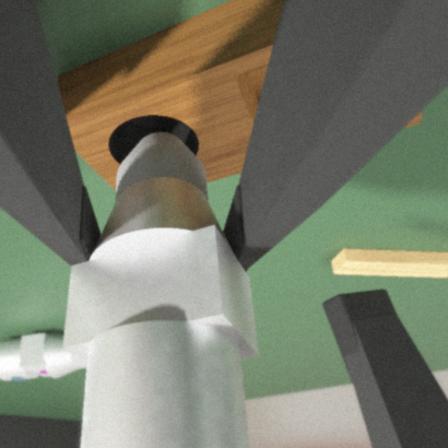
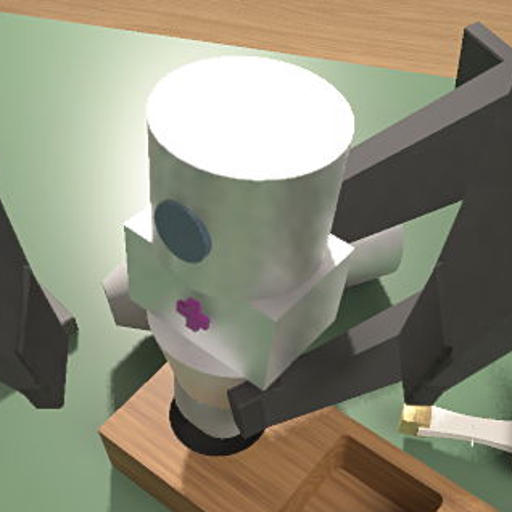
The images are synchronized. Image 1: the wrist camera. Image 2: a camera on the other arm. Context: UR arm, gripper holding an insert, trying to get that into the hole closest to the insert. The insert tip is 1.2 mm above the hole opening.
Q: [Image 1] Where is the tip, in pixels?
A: (161, 150)

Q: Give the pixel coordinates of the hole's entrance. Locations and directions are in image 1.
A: (153, 147)

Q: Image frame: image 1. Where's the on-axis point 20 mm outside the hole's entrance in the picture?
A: (153, 197)

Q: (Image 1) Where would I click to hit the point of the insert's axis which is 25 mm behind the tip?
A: (161, 209)

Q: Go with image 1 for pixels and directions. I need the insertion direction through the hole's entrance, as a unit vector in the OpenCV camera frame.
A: [-0.01, -0.91, 0.42]

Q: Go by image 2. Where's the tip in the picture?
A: (222, 415)

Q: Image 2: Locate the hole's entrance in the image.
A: (219, 411)

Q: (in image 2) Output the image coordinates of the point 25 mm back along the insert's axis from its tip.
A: (226, 364)

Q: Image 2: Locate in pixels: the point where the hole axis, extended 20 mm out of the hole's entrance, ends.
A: (215, 374)

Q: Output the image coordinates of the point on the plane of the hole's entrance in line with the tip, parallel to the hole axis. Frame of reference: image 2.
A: (222, 418)

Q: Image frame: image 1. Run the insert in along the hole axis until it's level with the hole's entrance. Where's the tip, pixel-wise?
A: (160, 147)

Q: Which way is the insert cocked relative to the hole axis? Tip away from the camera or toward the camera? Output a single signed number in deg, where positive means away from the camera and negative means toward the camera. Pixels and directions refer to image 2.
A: -2.1

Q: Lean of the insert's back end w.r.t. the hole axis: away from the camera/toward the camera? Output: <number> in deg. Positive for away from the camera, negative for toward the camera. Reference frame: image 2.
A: 2.1

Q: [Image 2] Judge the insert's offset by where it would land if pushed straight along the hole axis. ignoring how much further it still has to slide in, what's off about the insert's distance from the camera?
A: it's too close

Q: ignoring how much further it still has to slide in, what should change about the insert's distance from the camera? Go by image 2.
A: make it farther

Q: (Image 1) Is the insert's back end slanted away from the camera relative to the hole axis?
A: No

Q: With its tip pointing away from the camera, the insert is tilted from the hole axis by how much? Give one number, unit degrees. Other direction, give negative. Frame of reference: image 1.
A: 6.6
